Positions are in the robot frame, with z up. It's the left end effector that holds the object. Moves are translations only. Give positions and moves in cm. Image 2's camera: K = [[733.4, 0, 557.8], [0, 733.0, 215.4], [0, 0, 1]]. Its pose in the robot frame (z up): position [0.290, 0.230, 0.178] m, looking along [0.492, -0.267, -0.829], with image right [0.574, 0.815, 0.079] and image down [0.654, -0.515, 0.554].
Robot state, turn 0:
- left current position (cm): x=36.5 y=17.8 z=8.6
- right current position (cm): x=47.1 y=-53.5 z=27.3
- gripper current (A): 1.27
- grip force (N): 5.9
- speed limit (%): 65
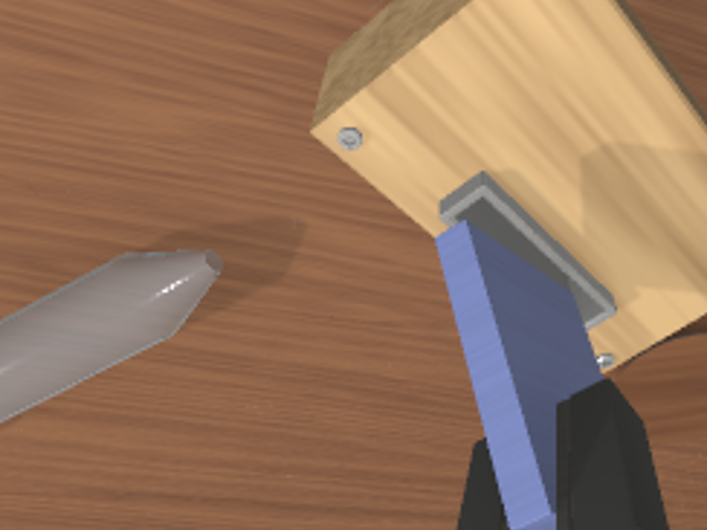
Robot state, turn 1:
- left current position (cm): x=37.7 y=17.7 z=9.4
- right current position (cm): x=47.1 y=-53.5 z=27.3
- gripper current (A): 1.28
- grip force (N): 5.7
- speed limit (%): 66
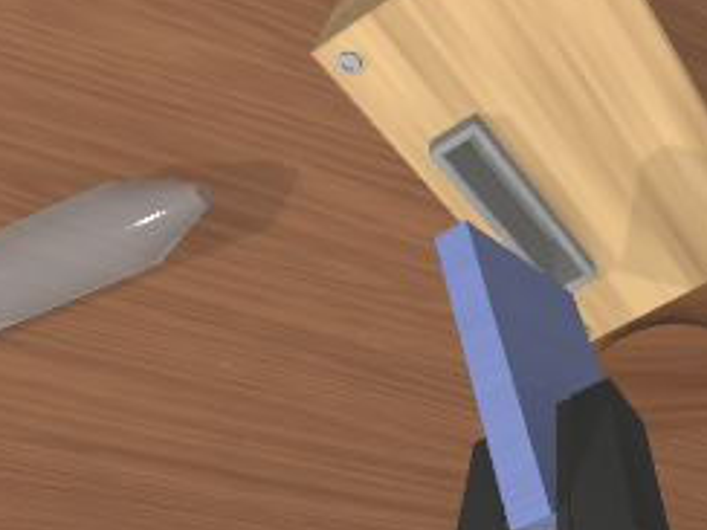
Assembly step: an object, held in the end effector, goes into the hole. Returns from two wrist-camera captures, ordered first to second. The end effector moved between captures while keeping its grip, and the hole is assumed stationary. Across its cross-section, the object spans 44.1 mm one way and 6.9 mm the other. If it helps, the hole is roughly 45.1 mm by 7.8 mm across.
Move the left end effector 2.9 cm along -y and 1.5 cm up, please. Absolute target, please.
x=37.7 y=14.8 z=10.9

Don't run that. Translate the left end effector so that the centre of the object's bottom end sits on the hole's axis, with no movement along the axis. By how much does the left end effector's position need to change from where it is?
x=0.2 y=0.1 z=0.0

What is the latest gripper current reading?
1.28 A
